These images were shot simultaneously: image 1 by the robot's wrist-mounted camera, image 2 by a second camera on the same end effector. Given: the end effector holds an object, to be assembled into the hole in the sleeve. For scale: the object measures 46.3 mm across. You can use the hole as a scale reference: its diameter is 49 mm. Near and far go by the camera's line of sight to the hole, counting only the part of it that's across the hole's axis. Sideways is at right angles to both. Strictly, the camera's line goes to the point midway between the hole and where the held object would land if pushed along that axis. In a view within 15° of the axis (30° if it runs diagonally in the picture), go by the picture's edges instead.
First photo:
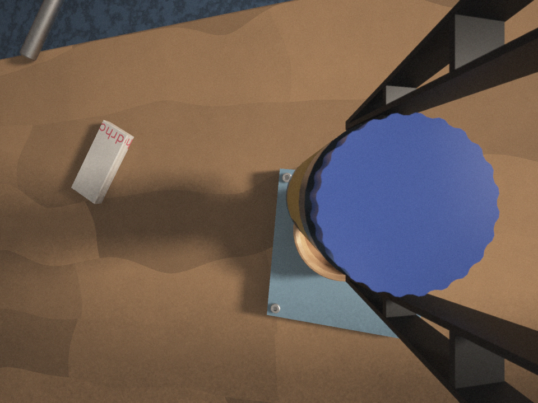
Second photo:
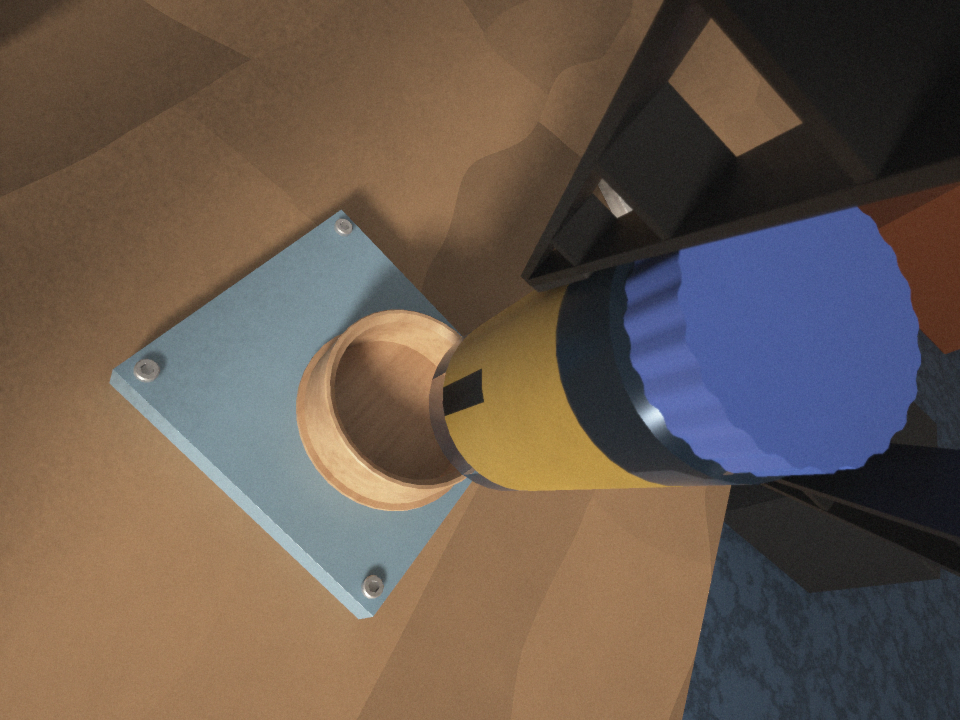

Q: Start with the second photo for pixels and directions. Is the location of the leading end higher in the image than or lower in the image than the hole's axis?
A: Lower

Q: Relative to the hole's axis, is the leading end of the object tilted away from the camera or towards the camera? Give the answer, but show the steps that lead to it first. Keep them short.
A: Leading end at (505,407)
50 mm back along its center line: (600,377)
If it were straight, that would be at (628,337)
The difference has a component of 39.7 px towards the camera
At about 3.03 px/mm, that's 39.7 / 3.03 = 13.1 mm
Its tail end leans asin(13.1 / 50) = 15° that way, so its leading end points away from the camera
Answer: Away

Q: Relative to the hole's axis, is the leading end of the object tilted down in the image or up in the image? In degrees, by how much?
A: 4° up

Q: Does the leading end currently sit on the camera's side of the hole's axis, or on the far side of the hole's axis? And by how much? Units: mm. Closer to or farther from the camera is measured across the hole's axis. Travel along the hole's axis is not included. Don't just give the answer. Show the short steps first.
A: Leading end at (505,407), hole at (417,395)
Gap along the axis ≈ 17.5 mm
Pushed straight in, it lands at (473,425)
Its miss has a component of 30.7 px away from the camera
Scale that way ≈ 2.78 px/mm
Offset = 30.7 / 2.78 = 11.0 mm
Answer: 11.0 mm to the far side
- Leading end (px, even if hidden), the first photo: (329,197)
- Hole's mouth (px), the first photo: (341,232)
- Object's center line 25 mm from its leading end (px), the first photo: (339,198)
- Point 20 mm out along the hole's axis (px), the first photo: (339,235)
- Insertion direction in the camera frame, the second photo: [-0.52, 0.37, 0.77]
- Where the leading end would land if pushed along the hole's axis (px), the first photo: (333,197)

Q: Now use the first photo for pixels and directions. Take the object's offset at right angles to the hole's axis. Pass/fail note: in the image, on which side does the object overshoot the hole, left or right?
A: Left

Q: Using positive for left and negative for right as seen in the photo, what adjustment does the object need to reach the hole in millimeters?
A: -5.0 mm
